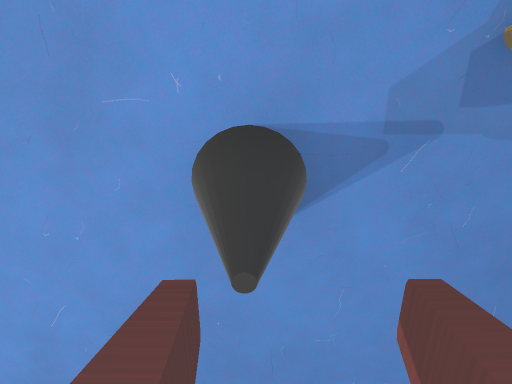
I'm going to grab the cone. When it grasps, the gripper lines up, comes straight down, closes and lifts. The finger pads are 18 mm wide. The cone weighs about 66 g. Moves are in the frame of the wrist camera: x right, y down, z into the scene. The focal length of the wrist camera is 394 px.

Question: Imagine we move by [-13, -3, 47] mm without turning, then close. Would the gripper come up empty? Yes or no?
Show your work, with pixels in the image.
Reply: Open fingertips: [180, 260] and [316, 260]
Their height above the table: 57 mm
Way in: clear.
The fingers overlap it by 22 mm from their tips.
Width at the pads: 20 mm
Once gripped, the pads press on it about 15° from head-on.
Weight: about 66 g
Center of mass: [248, 202], 4 mm horizontally from the middle of where it's gripped
The pads can hold that.
Answer: No

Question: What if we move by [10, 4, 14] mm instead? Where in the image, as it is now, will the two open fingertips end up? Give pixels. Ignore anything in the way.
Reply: [242, 308] and [418, 307]

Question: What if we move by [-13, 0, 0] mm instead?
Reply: [143, 308] and [346, 307]

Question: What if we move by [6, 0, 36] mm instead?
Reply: [231, 276] and [379, 276]

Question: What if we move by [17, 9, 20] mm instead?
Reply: [265, 318] and [432, 317]
